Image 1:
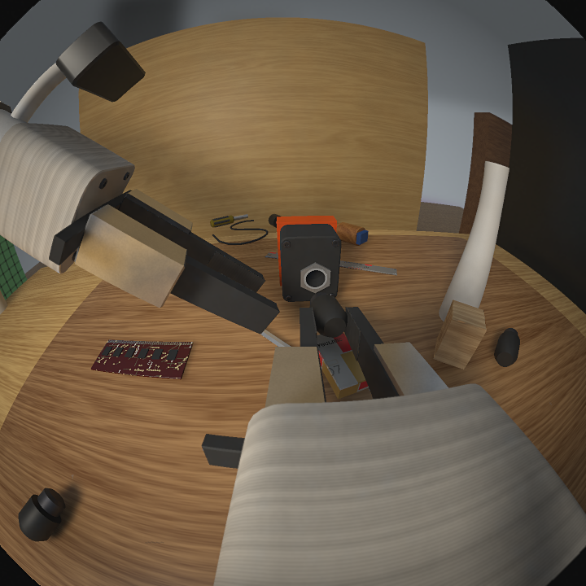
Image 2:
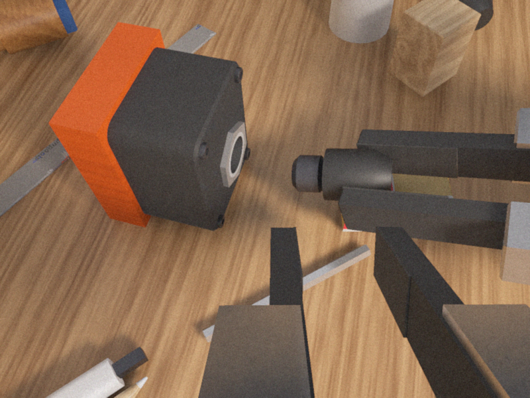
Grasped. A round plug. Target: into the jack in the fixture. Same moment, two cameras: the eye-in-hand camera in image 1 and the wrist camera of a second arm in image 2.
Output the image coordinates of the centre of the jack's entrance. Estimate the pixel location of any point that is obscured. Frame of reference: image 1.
(315, 278)

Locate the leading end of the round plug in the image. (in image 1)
(319, 300)

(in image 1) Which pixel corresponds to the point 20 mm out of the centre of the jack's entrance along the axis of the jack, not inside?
(318, 291)

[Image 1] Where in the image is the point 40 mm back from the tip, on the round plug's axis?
(334, 327)

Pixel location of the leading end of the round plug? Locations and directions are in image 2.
(294, 173)

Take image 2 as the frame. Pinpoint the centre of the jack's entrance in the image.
(236, 154)

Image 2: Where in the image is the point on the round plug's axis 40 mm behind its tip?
(389, 176)

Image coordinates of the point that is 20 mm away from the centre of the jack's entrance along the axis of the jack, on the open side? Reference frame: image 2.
(280, 164)

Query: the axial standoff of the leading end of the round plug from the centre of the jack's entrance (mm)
26.1 mm

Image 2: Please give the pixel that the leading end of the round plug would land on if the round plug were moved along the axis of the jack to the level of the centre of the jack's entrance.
(237, 160)

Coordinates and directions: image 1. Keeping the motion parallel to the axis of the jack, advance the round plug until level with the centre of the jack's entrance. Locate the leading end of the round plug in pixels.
(315, 283)

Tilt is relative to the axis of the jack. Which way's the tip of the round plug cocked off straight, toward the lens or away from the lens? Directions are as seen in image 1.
Away

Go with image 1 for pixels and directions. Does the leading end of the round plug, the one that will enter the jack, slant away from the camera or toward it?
away

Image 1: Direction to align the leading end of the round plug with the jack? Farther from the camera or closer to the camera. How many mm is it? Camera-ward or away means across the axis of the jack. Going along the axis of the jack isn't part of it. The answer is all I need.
closer, 4.3 mm

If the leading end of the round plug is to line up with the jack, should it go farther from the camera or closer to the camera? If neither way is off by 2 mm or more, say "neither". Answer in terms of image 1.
closer

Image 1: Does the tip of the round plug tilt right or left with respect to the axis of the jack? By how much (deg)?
left, 8 degrees

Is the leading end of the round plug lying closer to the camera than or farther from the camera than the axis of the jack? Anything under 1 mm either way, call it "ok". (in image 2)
farther
